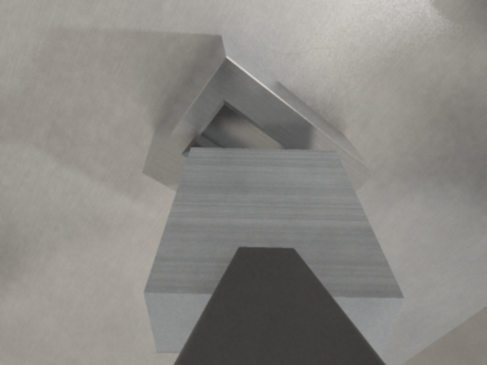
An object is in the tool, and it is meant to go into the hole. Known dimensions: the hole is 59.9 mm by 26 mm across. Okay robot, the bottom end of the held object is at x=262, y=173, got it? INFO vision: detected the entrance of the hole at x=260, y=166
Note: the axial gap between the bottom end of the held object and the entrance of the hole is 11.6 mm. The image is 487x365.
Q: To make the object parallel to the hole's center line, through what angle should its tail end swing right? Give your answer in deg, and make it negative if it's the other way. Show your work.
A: Leading end at x=262, y=173
30 mm back along its center line: x=264, y=220
If it were straight, that would be at x=274, y=219
The difference has a component of 9.7 px left
At about 2.97 px/mm, that's 9.7 / 2.97 = 3.3 mm
Its tail end leans asin(3.3 / 30) = 6° that way, so its leading end points right
Answer: +6
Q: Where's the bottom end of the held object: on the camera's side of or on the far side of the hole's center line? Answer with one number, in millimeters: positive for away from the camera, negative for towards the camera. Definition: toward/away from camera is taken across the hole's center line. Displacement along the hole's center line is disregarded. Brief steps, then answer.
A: Leading end at x=262, y=173, hole at x=260, y=166
Gap along the axis ≈ 11.6 mm
Pushed straight in, it lands at x=258, y=160
Its miss has a component of 6.9 px towards the camera
Scale that way ≈ 1.94 px/mm
Offset = 6.9 / 1.94 = 3.6 mm
Answer: -3.6
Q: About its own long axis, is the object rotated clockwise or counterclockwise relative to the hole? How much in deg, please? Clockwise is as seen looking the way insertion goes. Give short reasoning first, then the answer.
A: Across its leading end, its midline runs from x=192, y=172 to x=331, y=175
Matched to the hole, that would run from x=205, y=134 to x=311, y=208
So it's rolled about 38° counterclockwise
Answer: 38 degrees counterclockwise
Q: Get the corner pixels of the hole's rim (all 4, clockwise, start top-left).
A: x=224, y=105, x=327, y=179, x=290, y=215, x=187, y=153
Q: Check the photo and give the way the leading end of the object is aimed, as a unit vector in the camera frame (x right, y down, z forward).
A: [0.02, -0.54, 0.84]
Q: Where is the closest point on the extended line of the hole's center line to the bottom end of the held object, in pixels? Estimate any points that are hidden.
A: x=264, y=180
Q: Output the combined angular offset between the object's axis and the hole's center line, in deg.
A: 6
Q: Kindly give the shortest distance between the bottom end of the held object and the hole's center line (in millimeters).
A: 3.6
